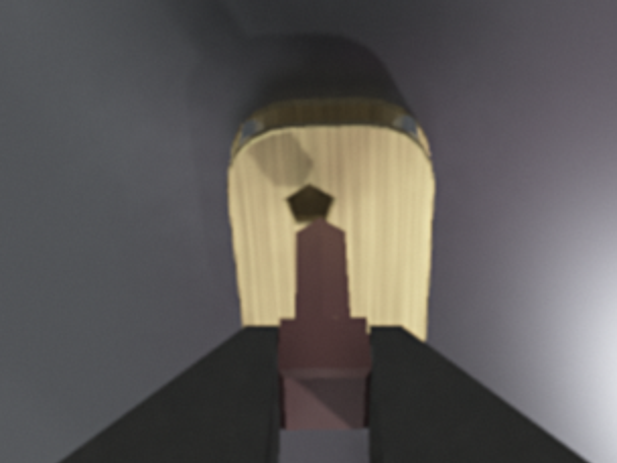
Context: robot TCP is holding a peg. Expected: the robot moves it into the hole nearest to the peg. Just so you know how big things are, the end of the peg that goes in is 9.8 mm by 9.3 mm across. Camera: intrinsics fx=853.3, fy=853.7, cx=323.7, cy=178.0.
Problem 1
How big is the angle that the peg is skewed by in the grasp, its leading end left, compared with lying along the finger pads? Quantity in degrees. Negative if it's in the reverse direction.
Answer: 1
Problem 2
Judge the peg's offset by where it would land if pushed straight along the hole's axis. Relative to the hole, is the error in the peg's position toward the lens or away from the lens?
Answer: Away from the lens
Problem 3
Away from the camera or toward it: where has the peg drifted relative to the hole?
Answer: Away from it
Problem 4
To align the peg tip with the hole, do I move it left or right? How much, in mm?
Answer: Left, 2.1 mm
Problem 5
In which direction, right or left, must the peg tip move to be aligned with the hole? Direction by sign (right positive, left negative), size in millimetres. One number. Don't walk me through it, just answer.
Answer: -2.1
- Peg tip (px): (320, 238)
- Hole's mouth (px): (310, 206)
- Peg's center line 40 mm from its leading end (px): (324, 401)
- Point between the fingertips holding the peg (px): (324, 360)
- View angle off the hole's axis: 37 deg
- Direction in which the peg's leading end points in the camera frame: [-0.02, -0.59, 0.81]
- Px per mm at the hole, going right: 4.9
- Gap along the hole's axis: 8.4 mm
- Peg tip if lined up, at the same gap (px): (309, 232)
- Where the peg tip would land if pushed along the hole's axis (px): (320, 212)
